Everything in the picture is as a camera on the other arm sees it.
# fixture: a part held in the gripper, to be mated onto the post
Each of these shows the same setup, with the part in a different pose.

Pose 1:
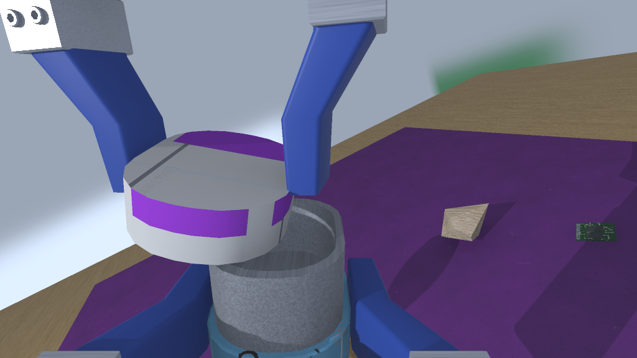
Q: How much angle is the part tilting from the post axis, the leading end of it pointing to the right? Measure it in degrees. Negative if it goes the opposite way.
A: -8

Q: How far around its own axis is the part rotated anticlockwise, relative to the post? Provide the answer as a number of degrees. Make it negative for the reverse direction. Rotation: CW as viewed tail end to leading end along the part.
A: -3

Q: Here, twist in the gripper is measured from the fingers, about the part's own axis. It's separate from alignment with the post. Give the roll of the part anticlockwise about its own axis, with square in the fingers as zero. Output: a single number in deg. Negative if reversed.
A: 8

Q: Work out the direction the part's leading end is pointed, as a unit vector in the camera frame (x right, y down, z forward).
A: [-0.17, 0.90, 0.40]

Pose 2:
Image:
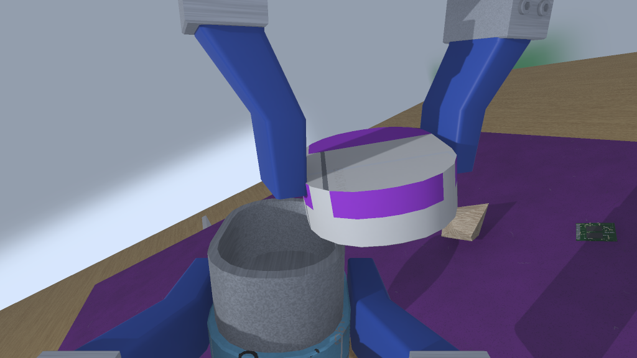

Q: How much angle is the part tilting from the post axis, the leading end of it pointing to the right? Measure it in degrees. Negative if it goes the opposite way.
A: 9

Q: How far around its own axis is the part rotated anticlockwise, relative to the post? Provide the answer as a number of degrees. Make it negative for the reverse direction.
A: 1

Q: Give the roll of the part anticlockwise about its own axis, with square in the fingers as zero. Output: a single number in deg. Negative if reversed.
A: -22

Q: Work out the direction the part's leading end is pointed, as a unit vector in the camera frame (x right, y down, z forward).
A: [0.17, 0.92, 0.36]

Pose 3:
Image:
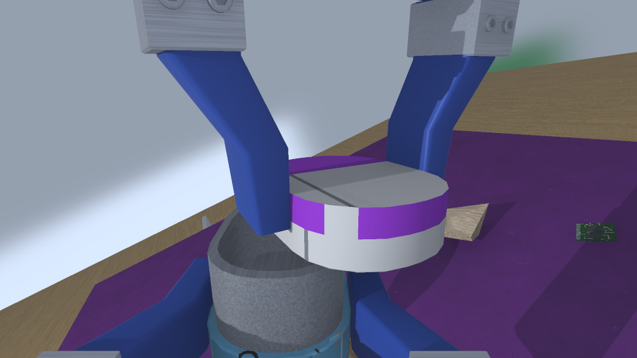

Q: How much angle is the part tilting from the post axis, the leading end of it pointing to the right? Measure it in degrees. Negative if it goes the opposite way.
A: 0

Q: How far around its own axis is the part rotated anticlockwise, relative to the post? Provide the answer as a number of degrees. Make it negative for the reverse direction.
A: 29

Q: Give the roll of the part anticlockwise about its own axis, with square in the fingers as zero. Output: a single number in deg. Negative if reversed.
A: 0

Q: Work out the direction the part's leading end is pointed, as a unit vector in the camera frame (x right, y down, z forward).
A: [0.01, 0.97, 0.26]

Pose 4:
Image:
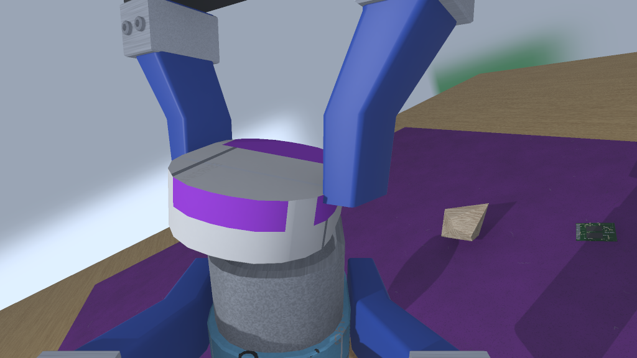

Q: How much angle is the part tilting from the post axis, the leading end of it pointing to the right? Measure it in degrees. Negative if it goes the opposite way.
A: -7

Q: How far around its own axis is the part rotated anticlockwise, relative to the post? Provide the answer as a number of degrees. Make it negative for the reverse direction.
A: -13

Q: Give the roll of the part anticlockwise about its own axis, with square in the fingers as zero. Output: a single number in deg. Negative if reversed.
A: 22

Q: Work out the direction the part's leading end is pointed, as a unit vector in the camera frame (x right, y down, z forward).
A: [-0.13, 0.94, 0.32]

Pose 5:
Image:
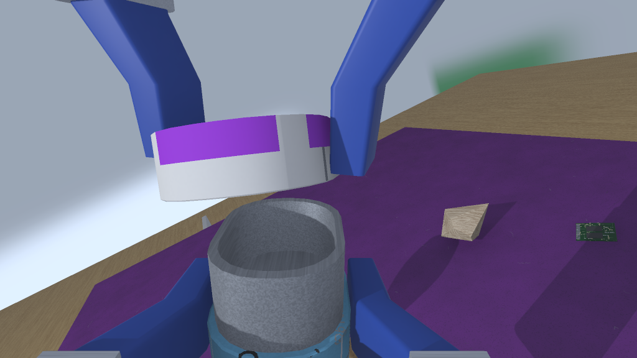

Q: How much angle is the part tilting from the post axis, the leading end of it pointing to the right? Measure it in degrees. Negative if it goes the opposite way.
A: 4

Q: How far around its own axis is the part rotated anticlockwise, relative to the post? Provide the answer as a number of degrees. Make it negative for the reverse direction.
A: -9

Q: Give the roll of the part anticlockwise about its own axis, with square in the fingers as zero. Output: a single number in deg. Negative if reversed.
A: 7

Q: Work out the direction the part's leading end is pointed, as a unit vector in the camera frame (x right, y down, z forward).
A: [0.11, 0.99, 0.08]

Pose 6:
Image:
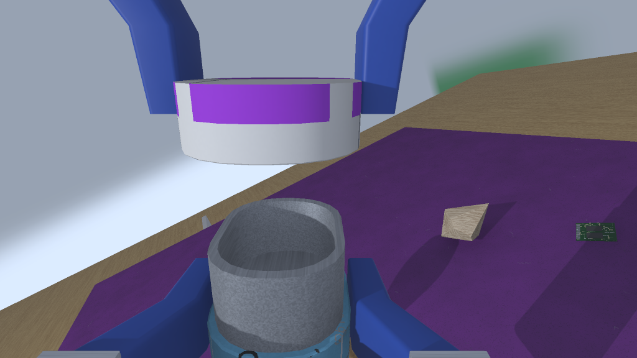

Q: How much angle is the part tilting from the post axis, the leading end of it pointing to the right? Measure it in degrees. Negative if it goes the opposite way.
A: 0

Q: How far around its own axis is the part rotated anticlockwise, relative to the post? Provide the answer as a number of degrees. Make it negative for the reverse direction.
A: 0

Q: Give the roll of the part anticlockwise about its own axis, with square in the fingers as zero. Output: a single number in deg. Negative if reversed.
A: 0

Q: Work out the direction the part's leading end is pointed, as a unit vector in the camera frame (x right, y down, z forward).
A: [0.00, 0.95, 0.31]

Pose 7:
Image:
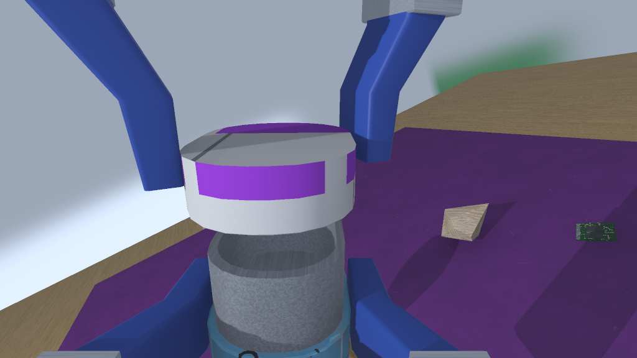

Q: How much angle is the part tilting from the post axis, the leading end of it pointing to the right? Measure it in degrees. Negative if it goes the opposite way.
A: 0

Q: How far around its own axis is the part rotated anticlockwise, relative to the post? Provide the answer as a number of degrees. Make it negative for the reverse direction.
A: 0

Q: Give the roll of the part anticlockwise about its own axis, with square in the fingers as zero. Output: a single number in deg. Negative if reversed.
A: -24

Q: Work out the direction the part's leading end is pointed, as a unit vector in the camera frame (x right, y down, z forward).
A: [0.01, 0.95, 0.31]

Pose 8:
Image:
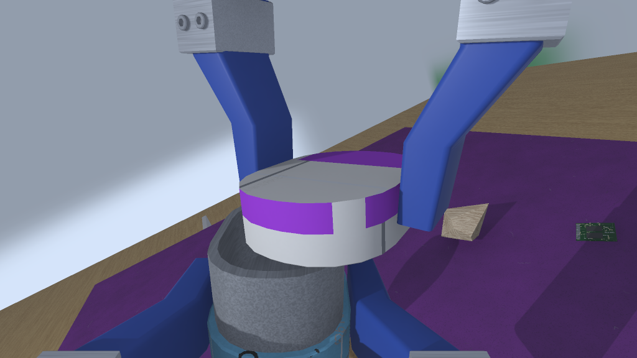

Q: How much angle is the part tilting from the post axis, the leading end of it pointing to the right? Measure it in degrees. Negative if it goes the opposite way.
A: 3

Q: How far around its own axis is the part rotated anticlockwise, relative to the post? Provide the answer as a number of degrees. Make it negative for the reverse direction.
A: -32

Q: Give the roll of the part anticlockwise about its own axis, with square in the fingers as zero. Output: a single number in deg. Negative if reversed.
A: 0

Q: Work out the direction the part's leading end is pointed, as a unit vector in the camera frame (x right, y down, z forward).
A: [0.06, 0.96, 0.27]
